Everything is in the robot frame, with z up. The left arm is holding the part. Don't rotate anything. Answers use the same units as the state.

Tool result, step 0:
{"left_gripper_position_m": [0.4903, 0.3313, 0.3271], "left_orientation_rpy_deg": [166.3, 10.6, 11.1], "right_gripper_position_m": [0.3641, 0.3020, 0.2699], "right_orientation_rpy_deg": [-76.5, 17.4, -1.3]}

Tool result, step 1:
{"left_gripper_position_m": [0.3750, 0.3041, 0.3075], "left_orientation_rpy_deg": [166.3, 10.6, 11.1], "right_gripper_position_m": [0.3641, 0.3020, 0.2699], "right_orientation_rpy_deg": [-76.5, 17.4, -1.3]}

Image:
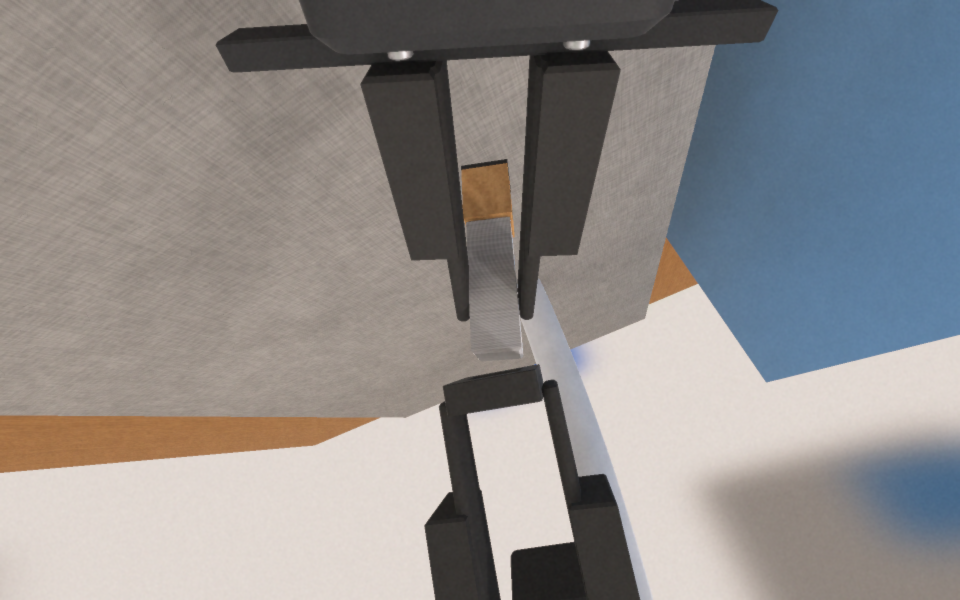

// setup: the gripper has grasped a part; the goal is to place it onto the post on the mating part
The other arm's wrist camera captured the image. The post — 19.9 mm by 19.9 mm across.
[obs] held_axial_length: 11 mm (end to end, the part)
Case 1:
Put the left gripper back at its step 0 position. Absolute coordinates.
[0.4903, 0.3313, 0.3271]
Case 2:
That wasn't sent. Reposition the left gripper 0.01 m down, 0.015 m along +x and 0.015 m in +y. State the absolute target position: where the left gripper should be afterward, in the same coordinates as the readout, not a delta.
[0.3900, 0.3191, 0.2975]
